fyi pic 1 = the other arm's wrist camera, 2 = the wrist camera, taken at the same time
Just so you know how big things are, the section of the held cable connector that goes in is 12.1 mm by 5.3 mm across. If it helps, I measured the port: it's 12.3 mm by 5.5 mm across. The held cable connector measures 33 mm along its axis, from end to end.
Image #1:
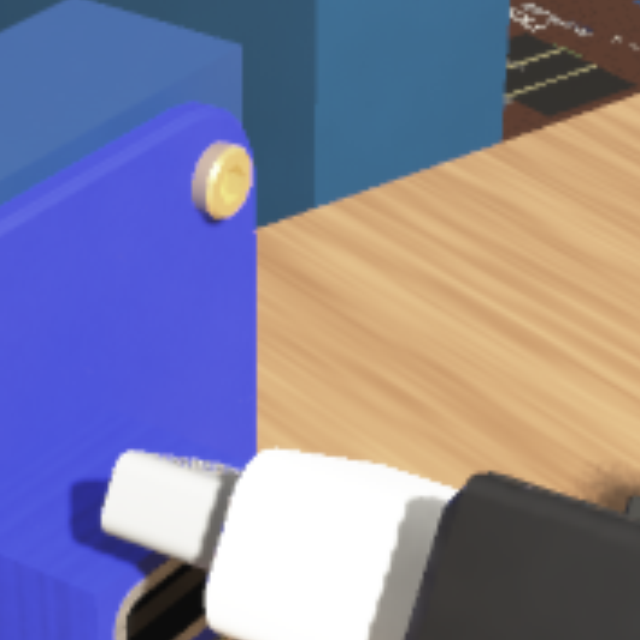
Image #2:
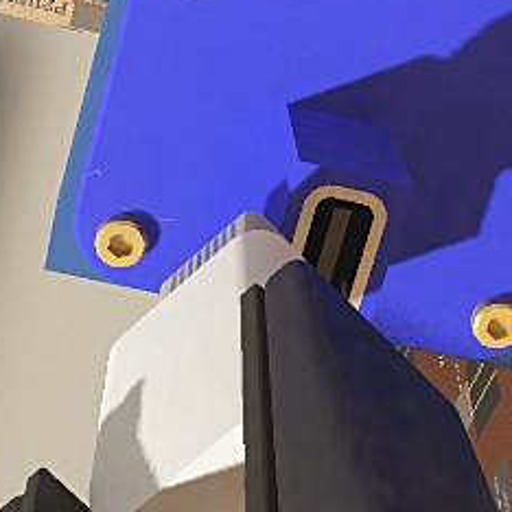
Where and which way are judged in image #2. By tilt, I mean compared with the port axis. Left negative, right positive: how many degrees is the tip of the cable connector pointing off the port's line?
2°

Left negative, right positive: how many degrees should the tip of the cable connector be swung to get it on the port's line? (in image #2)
-2°

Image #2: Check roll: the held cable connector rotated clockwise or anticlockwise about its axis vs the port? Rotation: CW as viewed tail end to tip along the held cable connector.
clockwise

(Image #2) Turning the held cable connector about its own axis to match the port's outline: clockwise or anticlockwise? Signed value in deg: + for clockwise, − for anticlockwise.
-32
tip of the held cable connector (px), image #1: (160,495)
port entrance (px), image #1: (183,596)
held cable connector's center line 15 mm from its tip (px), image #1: (362,567)
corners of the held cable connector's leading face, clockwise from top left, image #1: (116,447), (223,462), (201,540), (93,531)
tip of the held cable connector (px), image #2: (223,265)
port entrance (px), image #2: (330,260)
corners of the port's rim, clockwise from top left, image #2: (319,193), (377,206), (340,325), (283,313)
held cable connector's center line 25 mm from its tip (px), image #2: (223,449)
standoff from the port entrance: 0.4 mm
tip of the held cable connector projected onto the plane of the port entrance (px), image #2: (223,263)
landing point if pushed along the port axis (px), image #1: (156,494)
